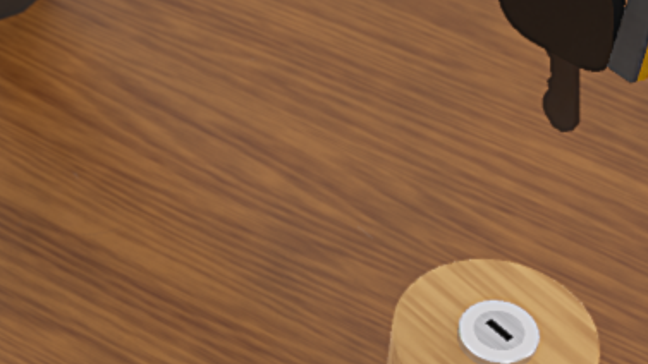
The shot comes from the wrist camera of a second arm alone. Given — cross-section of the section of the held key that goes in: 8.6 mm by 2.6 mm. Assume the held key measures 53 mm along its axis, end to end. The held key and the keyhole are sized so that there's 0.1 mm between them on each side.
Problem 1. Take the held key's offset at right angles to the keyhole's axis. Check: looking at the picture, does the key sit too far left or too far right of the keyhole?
Too far right

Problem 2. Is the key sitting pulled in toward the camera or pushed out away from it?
Pushed out away from the camera, 3.0 mm.

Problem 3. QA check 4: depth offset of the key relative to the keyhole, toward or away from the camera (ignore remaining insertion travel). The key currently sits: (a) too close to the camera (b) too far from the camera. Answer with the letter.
b

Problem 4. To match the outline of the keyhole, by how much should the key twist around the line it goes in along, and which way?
Clockwise, 7°.

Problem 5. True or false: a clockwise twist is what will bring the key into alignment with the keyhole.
True

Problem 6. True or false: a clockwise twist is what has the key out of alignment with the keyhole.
False

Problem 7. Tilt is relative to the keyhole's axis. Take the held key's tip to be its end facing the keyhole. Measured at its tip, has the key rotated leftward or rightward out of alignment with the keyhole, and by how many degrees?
Rightward, 10°

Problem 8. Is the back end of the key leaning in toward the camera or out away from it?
toward
